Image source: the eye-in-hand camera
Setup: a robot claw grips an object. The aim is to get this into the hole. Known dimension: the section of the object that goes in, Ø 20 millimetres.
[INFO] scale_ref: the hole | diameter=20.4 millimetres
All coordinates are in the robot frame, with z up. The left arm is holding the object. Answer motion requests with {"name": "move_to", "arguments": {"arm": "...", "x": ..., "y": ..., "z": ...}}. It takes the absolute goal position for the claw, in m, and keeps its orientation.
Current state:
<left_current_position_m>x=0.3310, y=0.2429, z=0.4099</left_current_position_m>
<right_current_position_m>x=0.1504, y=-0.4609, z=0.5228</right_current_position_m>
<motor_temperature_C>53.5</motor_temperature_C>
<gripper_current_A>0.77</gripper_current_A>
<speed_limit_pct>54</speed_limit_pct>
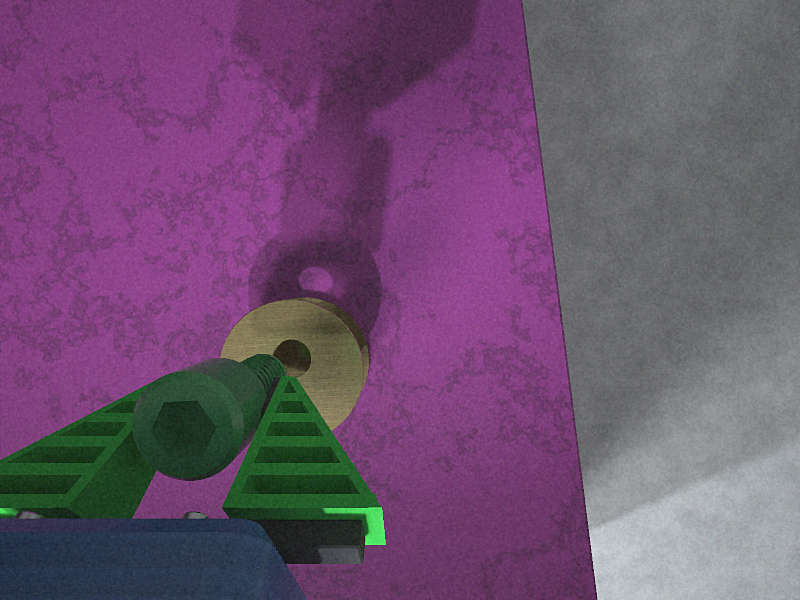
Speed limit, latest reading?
54%
